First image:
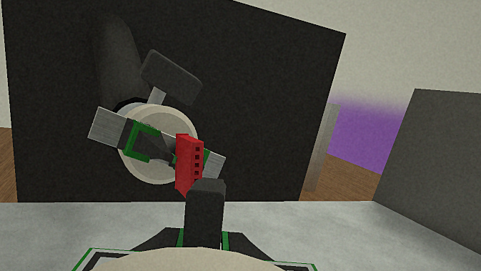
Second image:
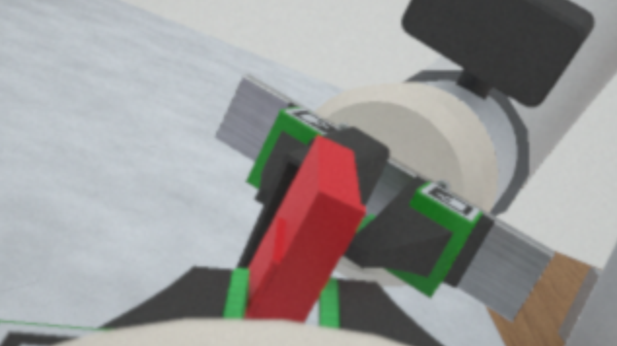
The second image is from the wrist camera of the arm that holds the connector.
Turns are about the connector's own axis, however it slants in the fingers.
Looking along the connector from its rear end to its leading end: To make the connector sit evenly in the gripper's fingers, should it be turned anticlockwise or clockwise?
anticlockwise
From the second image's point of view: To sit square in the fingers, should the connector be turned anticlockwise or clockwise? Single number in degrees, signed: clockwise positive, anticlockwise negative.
-21
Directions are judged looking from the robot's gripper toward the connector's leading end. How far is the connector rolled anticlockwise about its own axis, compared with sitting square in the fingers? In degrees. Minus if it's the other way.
-21
